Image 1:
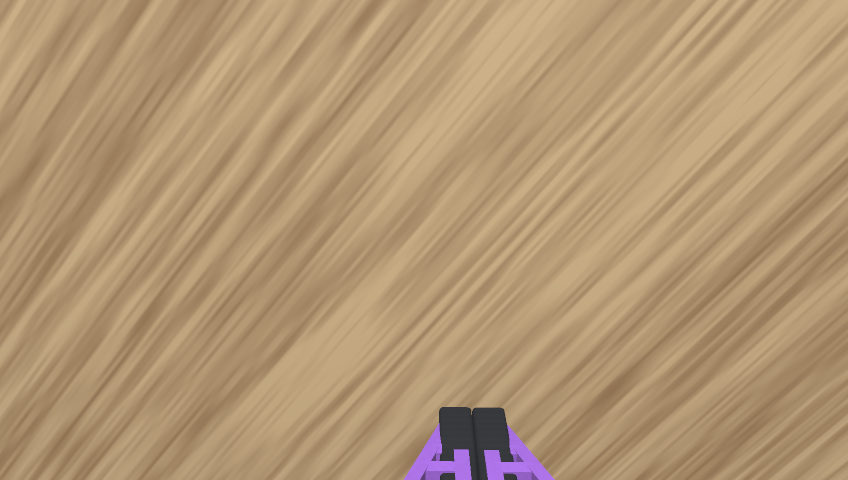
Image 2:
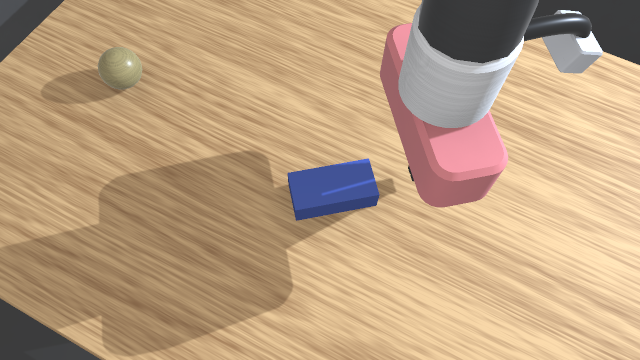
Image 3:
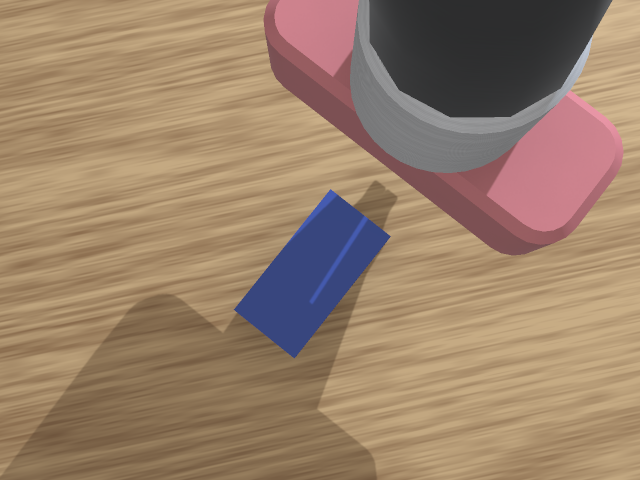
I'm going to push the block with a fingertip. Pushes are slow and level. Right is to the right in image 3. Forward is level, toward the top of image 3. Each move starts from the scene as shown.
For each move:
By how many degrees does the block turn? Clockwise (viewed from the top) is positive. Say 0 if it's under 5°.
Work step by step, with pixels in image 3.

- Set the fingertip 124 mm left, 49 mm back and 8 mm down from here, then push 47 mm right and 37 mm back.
Center of mass: (312, 274)
Path: (172, 248) to (261, 319)
Looking along the push, its line passes 35 mm right of the center of mass.
Pushing on the right turns it counterclockwise.
Answer: -25

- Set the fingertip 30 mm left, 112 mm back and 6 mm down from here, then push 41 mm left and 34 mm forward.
Center of mass: (312, 274)
Path: (350, 370) to (272, 305)
Looking along the push, its line passes 26 mm left of the center of mass.
Pushing on the left turns it clockwise.
Answer: 40

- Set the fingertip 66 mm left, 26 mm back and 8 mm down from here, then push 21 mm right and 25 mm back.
Center of mass: (312, 274)
Path: (281, 207) to (321, 254)
Looking along the push, its line passes 11 mm left of the center of mass.
Pushing on the left turns it clockwise.
Answer: 26

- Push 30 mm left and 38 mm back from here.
Center of mass: (312, 274)
Path: (406, 156) to (349, 227)
The line of the push goes through the center of mass.
That leaves almost no lever to turn it.
Answer: 0

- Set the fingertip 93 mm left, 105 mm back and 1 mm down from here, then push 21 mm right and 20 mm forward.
Center of mass: (312, 274)
Path: (229, 356) to (270, 316)
Looking along the push, its line passes 1 mm right of the center of mass.
That leaves almost no lever to turn it.
Answer: 0

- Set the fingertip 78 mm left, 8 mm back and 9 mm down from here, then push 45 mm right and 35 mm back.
Center of mass: (312, 274)
Path: (260, 174) to (343, 240)
Looking along the push, its line passes 25 mm left of the center of mass.
Pushing on the left turns it clockwise.
Answer: 36
